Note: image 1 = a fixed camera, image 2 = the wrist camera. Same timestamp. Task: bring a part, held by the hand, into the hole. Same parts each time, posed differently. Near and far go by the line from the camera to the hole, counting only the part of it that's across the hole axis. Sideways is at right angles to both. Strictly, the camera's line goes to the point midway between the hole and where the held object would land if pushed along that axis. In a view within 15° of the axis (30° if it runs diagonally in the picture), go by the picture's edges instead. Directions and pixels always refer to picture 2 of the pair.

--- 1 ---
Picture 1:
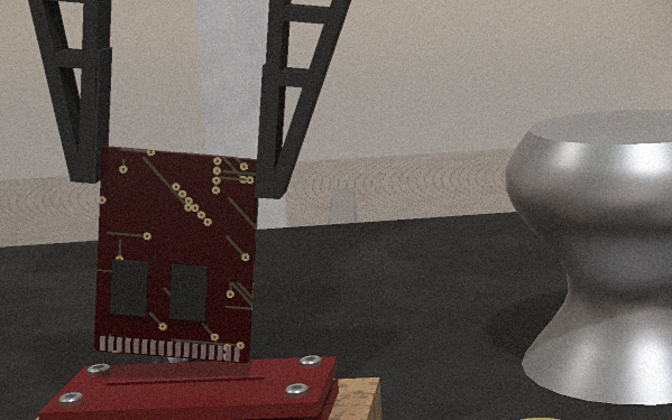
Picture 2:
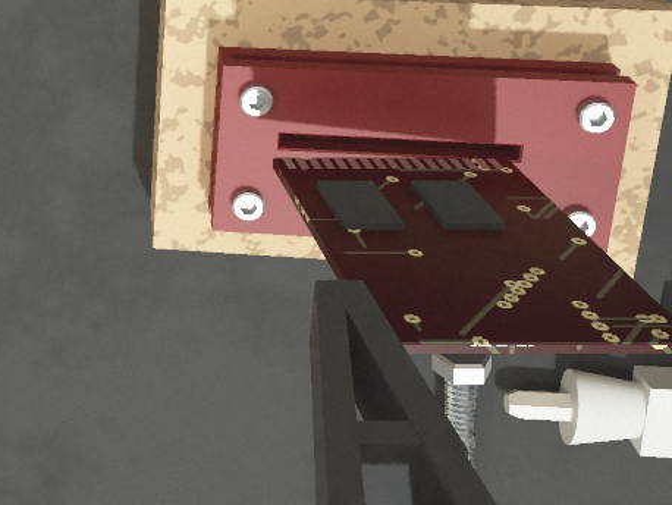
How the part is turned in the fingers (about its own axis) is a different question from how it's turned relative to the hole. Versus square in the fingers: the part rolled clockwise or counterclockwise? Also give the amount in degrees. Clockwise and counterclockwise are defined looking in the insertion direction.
0.0°
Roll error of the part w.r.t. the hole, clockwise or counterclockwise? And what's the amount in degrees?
0.0°
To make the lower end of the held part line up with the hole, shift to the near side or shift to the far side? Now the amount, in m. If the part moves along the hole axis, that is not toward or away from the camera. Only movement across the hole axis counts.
Far side, 0.0015 m
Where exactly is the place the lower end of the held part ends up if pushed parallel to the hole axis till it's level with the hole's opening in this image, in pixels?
(380, 146)

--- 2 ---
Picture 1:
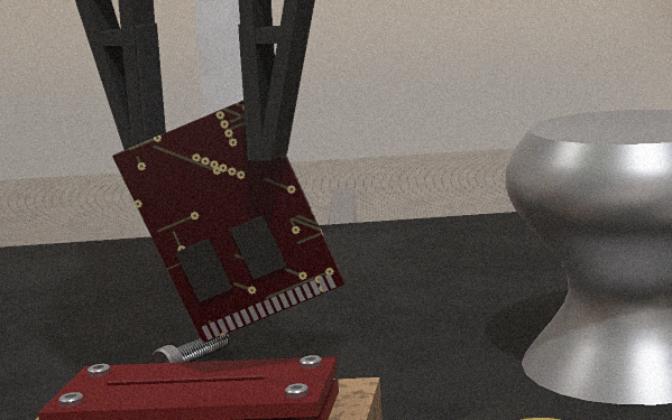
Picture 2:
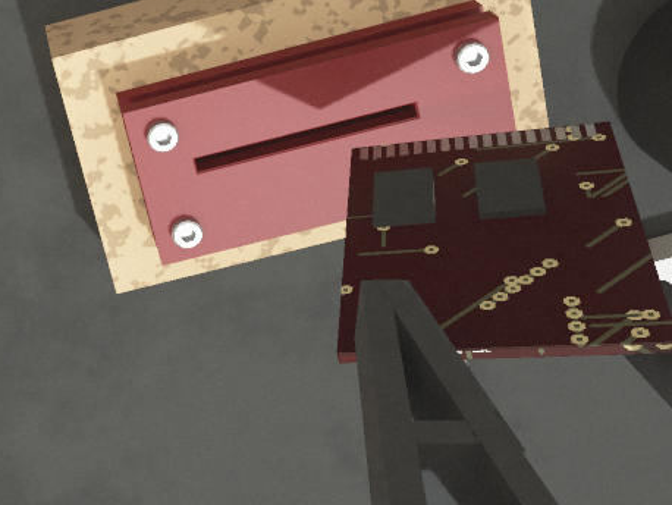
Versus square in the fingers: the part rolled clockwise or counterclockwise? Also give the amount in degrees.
Counterclockwise, 18.8°
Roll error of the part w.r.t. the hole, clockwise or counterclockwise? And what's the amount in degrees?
Counterclockwise, 1.8°
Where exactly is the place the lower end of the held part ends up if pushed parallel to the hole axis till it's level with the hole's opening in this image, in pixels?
(436, 100)

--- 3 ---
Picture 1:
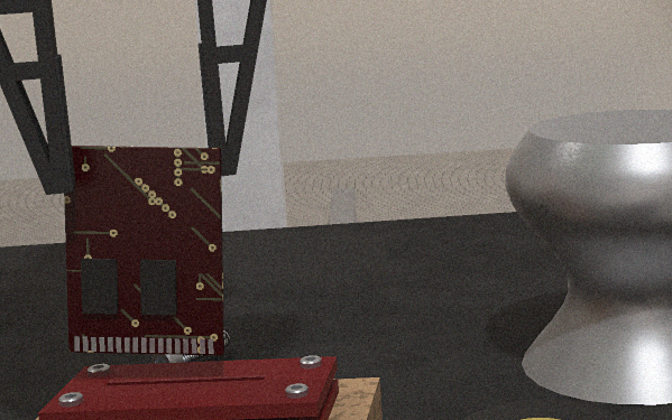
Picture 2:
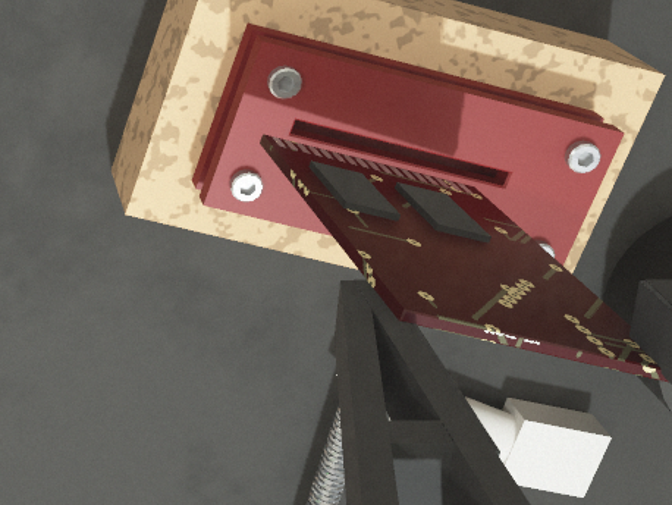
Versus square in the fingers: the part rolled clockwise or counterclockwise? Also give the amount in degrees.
Clockwise, 16.3°
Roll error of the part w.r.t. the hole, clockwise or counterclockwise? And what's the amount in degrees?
Clockwise, 1.3°
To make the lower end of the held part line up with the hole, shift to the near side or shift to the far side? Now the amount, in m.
Far side, 0.0068 m
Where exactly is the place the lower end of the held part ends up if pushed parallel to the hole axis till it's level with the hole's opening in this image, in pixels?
(351, 145)

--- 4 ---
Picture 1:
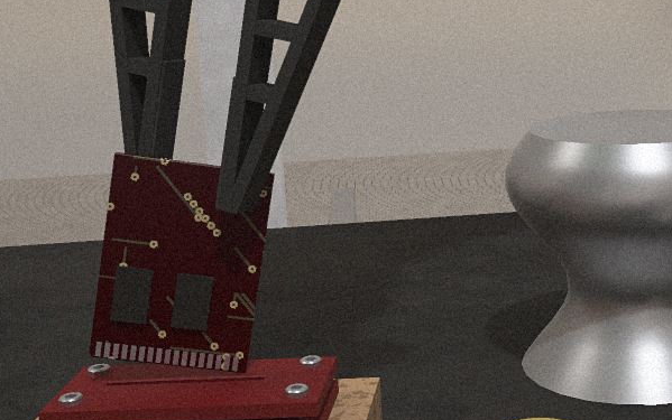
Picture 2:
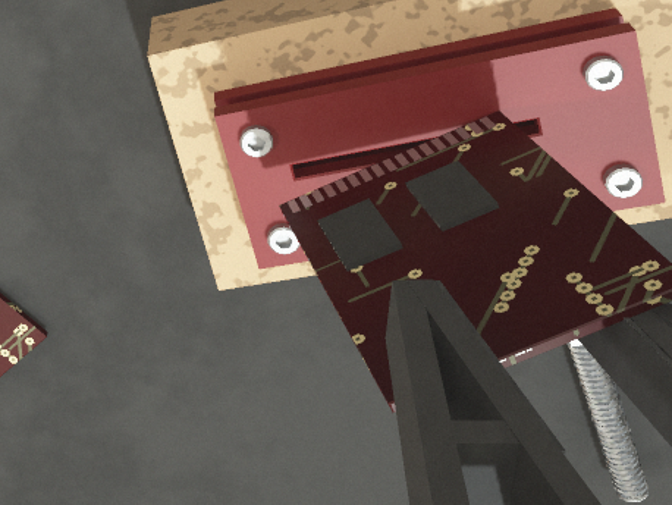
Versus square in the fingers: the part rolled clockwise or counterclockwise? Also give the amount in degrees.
Counterclockwise, 26.4°
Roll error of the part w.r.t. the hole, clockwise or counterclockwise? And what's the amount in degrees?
Counterclockwise, 8.0°
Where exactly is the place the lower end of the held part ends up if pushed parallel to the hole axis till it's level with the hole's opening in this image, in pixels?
(385, 150)
